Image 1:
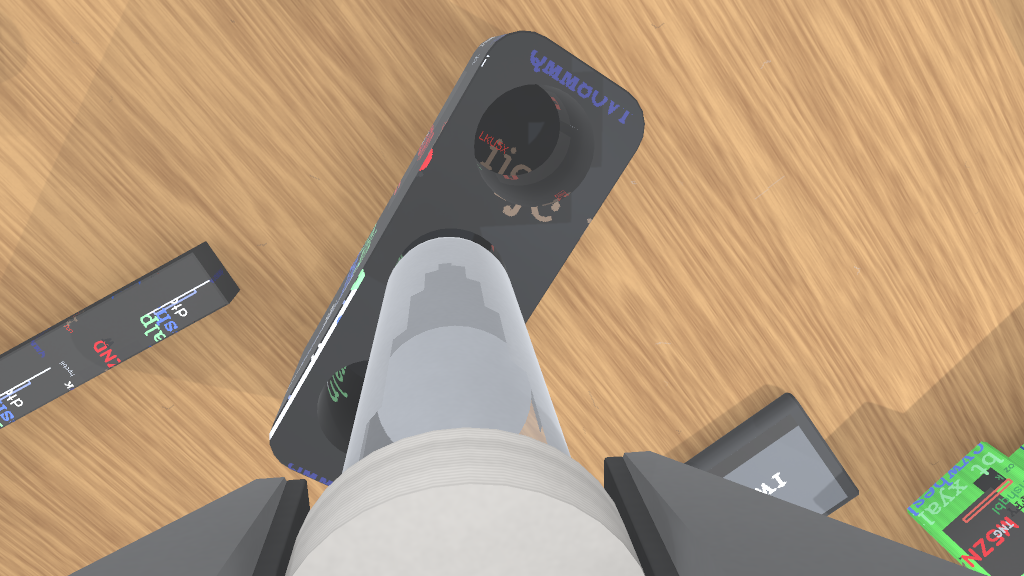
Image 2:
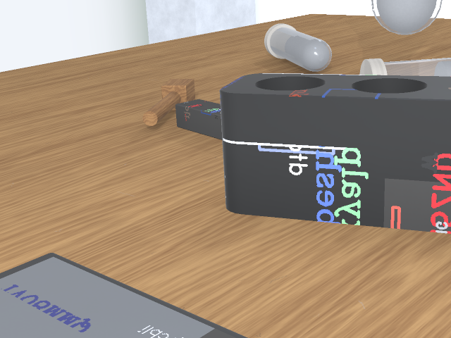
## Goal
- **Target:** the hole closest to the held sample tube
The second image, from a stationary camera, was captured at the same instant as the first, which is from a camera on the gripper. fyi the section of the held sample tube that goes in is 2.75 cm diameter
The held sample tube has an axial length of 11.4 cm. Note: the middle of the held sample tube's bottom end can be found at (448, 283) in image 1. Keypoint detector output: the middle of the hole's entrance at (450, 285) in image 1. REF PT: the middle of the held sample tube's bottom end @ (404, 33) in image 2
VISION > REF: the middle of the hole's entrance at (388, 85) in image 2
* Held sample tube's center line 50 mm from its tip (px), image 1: (452, 365)
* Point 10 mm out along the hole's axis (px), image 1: (452, 297)
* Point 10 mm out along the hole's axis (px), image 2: (389, 60)
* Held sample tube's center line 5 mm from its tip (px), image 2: (405, 21)
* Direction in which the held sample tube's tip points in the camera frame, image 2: [0.03, 0.95, 0.30]
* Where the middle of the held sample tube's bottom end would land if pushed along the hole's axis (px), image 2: (403, 83)
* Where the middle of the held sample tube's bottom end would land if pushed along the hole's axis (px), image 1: (446, 260)
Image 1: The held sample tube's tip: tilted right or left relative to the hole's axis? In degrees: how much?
Right, 0.6°
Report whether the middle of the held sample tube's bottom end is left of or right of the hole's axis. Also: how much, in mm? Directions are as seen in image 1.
Left, 0.5 mm
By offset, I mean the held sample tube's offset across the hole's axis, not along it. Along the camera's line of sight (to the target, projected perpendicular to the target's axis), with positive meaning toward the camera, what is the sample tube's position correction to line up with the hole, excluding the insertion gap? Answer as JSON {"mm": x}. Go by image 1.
{"mm": -6.8}
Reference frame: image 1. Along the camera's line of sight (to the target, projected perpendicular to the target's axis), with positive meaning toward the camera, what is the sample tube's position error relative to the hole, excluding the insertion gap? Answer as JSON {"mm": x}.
{"mm": 6.8}
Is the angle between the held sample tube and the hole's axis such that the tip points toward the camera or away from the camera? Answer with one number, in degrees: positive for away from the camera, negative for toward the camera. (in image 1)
+1.3
